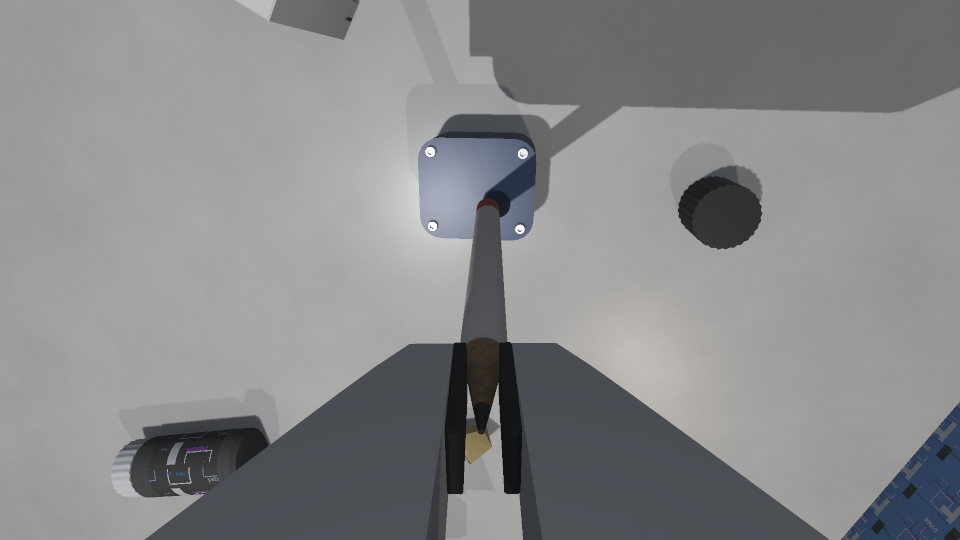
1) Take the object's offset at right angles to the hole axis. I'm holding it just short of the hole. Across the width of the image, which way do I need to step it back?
To the right.

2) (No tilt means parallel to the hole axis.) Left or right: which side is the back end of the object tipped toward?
Right

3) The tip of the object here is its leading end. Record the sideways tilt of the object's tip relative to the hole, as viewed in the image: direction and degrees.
Left, 4°
